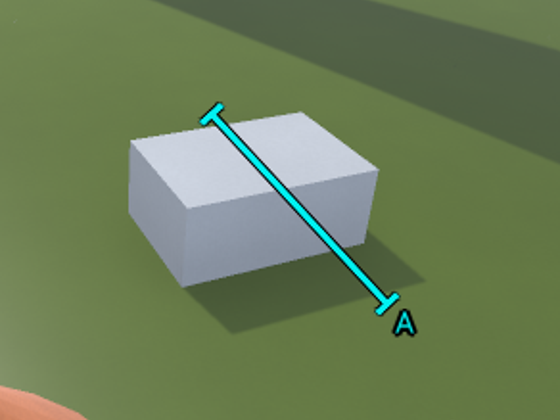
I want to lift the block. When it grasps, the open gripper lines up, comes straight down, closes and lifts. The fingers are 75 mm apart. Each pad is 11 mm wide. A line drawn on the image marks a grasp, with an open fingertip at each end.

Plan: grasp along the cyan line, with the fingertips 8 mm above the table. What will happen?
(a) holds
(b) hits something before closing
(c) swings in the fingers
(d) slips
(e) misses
a
